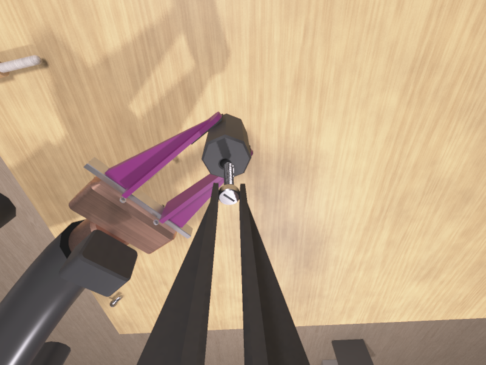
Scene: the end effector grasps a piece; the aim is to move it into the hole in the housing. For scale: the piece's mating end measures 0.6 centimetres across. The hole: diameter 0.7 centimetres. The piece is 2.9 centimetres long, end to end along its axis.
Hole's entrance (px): (225, 164)
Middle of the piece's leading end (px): (228, 166)
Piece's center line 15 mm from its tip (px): (228, 181)
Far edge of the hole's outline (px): (224, 168)
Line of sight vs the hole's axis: 29 degrees
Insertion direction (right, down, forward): [-0.07, -0.54, 0.84]
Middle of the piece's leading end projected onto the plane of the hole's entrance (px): (228, 162)

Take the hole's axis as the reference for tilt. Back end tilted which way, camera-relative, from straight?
Away from the camera.

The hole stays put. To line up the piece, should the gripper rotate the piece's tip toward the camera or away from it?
Rotate the tip 6° away from the camera.

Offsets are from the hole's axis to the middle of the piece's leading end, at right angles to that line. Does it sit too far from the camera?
No.

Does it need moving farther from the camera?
Yes.
